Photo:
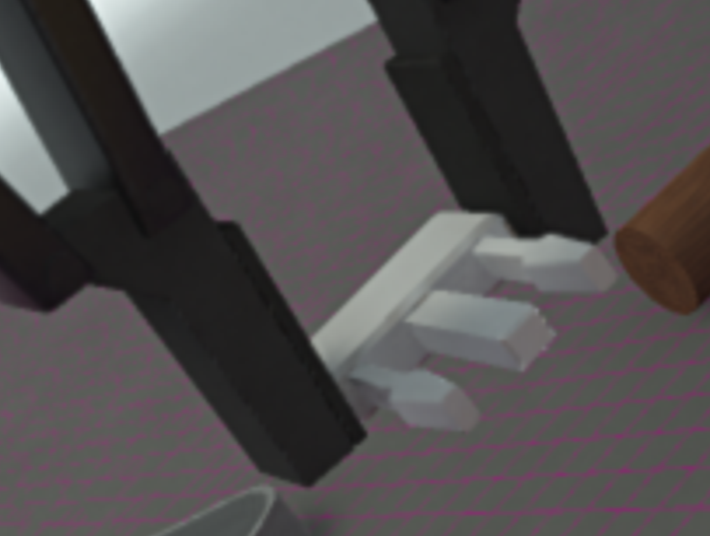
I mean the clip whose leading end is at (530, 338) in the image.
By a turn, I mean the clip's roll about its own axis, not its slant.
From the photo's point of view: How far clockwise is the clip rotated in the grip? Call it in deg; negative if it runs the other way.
-7

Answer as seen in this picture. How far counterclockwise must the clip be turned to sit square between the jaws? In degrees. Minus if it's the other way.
-7
